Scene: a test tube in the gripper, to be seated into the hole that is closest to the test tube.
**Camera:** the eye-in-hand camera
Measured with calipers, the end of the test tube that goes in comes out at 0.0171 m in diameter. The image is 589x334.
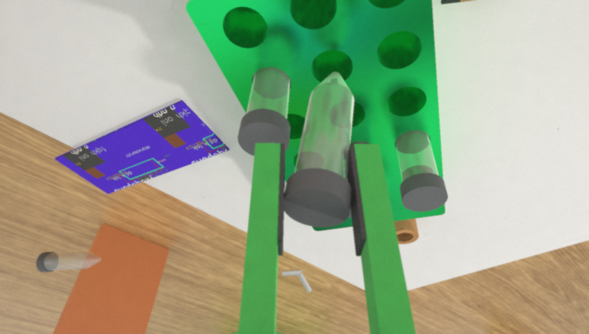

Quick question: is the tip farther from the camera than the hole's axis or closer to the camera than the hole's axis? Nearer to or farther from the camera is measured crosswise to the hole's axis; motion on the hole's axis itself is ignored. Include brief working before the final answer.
Tip at [335, 76], hole at [332, 68]
Gap along the axis ≈ 10.8 mm
Pushed straight in, it lands at [334, 60]
Its miss has a component of 7.1 px closer to the camera
Scale that way ≈ 1.96 px/mm
Offset = 7.1 / 1.96 = 3.6 mm
Answer: closer
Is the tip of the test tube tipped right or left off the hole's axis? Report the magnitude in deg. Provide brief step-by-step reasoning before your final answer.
Tip at [335, 76]
50 mm back along its center line: [321, 170]
If it were straight, that would be at [339, 170]
The difference has a component of 17.6 px left
At about 3.08 px/mm, that's 17.6 / 3.08 = 5.7 mm
Its back end leans asin(5.7 / 50) = 7° that way, so its tip points right
Answer: 7° right
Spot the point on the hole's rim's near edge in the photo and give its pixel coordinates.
[331, 49]
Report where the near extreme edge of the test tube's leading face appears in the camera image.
[335, 71]
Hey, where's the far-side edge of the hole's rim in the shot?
[332, 84]
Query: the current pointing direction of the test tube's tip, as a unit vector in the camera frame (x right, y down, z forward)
[0.16, -0.76, 0.62]
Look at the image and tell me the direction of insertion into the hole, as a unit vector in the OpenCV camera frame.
[0.05, -0.77, 0.64]
